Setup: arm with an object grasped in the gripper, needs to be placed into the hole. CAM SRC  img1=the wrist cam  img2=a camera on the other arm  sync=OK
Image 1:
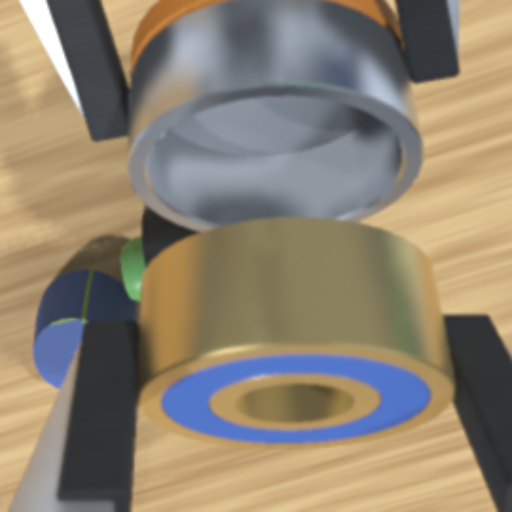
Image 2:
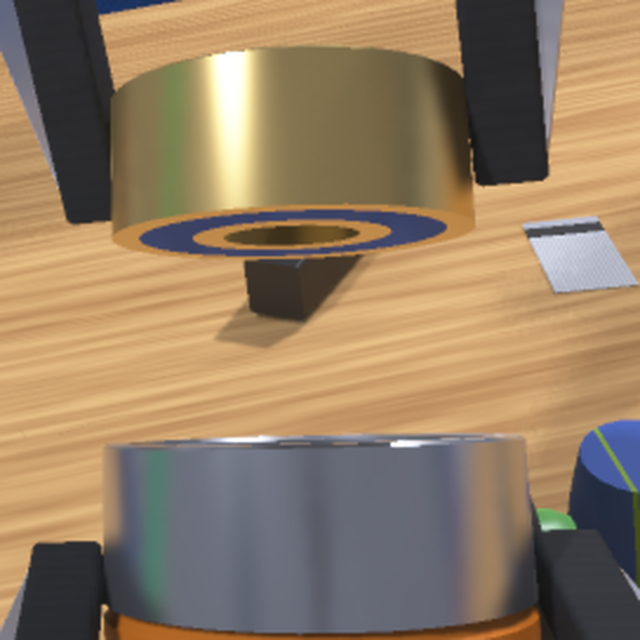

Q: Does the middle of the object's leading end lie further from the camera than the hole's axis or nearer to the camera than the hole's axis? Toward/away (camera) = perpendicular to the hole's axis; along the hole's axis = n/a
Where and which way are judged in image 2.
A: Nearer

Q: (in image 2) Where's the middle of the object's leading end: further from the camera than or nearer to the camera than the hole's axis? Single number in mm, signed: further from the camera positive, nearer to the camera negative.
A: -6.5
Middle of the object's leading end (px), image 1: [285, 288]
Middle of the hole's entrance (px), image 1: [274, 172]
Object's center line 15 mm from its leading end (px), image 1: [293, 392]
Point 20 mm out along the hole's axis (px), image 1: [282, 284]
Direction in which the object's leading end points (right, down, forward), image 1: [0.01, -0.78, 0.63]
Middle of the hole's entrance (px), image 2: [308, 439]
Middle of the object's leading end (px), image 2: [291, 236]
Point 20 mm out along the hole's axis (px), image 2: [301, 271]
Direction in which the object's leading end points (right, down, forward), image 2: [0.02, 0.98, -0.17]
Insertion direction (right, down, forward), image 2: [0.02, 0.98, -0.19]
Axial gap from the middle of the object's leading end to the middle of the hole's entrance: 23.4 mm
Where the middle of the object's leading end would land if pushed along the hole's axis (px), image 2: [300, 440]
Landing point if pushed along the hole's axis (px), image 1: [275, 150]
